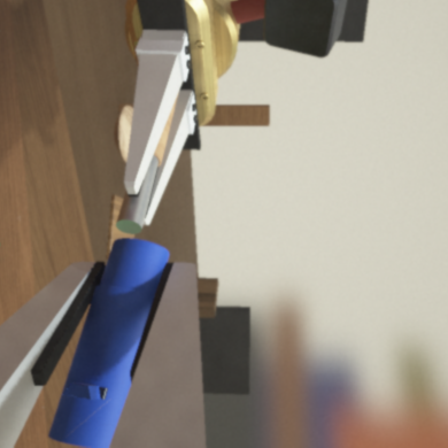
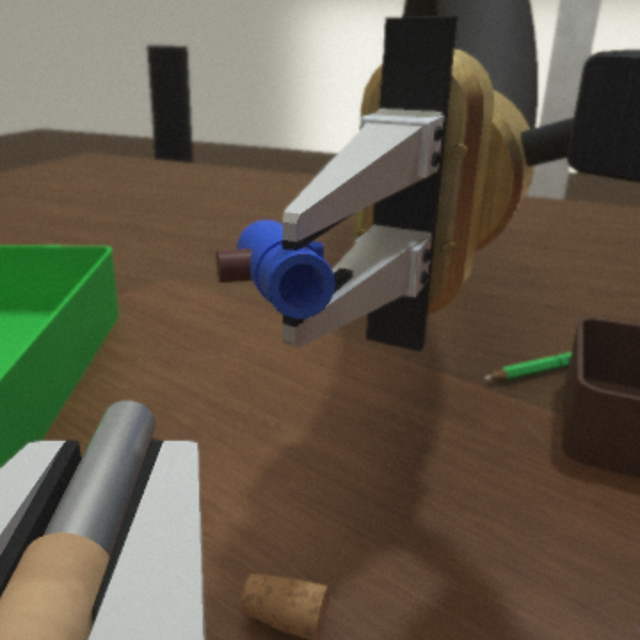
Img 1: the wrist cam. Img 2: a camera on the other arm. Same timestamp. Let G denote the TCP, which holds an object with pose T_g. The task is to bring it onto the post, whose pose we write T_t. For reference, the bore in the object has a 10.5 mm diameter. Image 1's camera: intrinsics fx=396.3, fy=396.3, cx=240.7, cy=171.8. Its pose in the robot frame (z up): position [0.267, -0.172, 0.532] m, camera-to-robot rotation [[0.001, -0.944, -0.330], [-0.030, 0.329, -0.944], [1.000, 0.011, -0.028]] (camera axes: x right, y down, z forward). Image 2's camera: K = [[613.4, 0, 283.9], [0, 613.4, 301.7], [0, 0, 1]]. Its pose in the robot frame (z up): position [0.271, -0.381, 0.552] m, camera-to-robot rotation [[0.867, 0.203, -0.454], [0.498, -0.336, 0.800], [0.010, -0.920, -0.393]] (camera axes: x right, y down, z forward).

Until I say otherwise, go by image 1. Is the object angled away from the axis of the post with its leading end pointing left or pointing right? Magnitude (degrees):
2° right
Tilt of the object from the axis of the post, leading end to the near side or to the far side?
near side
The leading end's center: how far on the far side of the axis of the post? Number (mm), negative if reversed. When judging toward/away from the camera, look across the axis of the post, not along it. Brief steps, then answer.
Image 1: leading end at (141, 247), post at (128, 227)
Image 2: leading end at (302, 286), post at (129, 423)
Let g be the gap along the axis, d the offset away from image 1's camera, and s the offset to the right in image 1
s ≈ 5.6 mm
In image 1 it looks 4.6 mm out along the axis: 0.86 g + 0.51 d - 0.01 s = 4.6
In image 2 it looks 40.8 mm out along the axis: 0.58 g - 0.56 d + 0.59 s = 40.8
Solving: g = 28.0 mm, d = -38.0 mm
Answer: -38.0
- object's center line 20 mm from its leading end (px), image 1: (120, 323)
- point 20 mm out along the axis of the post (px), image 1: (115, 274)
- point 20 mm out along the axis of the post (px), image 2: (150, 373)
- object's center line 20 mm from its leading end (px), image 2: (283, 267)
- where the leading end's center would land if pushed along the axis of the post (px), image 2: (306, 340)
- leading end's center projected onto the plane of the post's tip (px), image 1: (160, 171)
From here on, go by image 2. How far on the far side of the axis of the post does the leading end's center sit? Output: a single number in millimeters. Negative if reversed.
-24.8
